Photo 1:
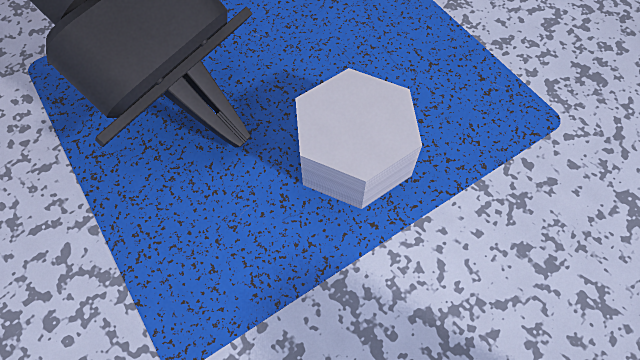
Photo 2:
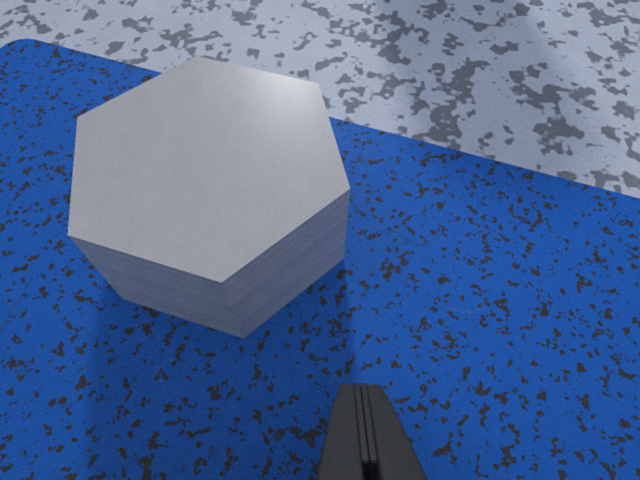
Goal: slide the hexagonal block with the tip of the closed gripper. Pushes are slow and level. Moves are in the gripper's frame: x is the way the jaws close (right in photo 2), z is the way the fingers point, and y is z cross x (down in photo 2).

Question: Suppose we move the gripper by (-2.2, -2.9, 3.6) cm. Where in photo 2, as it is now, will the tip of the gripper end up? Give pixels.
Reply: (281, 236)

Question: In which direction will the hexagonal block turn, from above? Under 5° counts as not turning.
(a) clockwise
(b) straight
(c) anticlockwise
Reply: c
